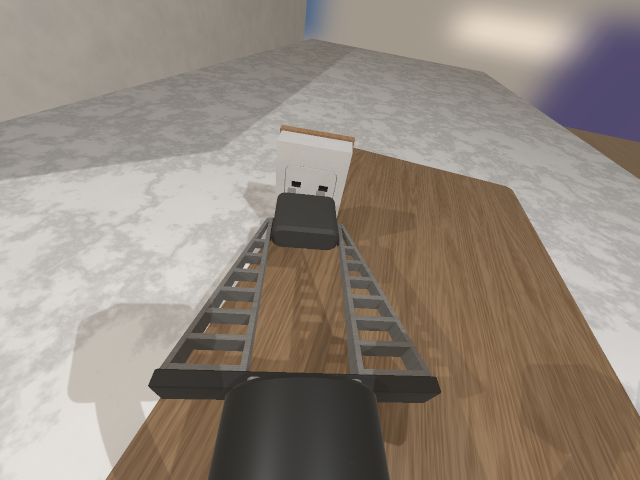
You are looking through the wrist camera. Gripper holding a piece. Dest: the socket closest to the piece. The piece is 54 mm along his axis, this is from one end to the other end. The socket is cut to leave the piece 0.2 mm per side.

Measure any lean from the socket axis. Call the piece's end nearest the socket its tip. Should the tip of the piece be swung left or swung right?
It should be swung right.
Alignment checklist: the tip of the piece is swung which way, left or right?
left
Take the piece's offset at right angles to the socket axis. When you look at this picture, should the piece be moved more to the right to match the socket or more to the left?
right
